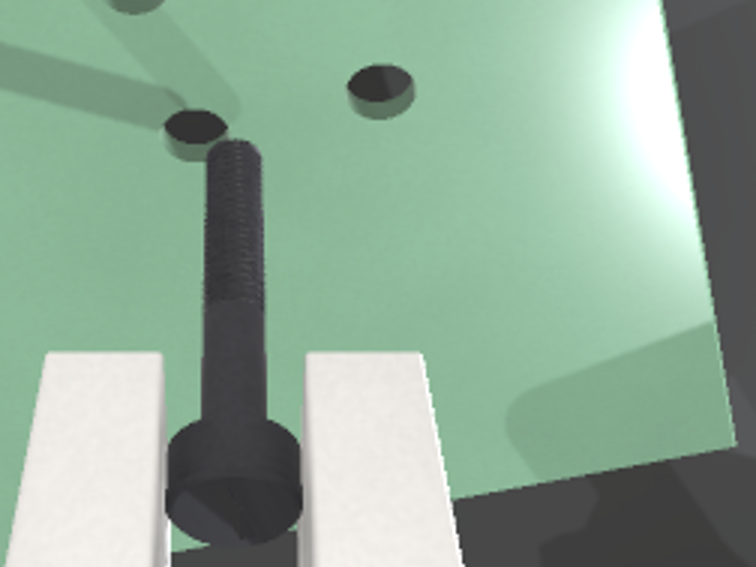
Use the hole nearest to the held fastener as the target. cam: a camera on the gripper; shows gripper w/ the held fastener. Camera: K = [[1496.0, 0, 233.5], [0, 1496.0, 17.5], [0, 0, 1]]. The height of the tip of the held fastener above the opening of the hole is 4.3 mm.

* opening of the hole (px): [195, 136]
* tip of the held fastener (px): [234, 157]
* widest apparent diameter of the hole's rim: 69 px
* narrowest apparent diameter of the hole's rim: 53 px
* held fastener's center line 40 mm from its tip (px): [234, 498]
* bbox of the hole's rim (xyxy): [160, 108, 229, 162]
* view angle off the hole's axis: 39.4°
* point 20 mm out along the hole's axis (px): [190, 270]
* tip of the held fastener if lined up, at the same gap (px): [194, 162]
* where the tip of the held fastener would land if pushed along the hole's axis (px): [234, 131]

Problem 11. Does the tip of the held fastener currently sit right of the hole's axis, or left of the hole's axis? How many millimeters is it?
right, 4 mm

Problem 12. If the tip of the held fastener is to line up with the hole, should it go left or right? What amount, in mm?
left, 4 mm

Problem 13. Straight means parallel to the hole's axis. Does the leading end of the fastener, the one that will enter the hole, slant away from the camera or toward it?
toward

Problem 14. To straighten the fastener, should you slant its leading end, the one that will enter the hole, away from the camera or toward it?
away
